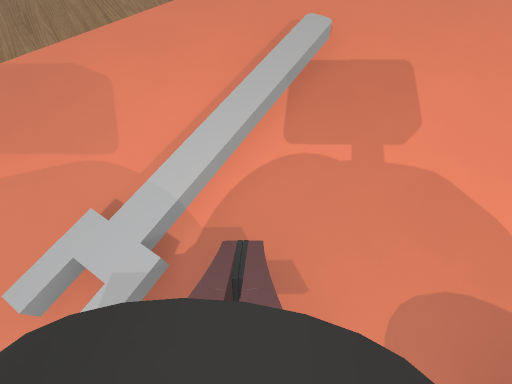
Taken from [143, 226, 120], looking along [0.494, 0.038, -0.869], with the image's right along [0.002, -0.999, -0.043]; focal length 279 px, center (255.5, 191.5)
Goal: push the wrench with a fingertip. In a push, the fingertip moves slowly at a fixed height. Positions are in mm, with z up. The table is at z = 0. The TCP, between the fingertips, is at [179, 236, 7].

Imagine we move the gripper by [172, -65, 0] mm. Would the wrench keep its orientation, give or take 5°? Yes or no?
Yes

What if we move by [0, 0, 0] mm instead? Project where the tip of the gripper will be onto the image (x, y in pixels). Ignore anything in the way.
[244, 250]

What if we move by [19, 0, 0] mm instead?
[244, 210]

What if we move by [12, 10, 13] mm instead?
[216, 211]

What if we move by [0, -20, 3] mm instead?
[293, 247]

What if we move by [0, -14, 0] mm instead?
[278, 250]
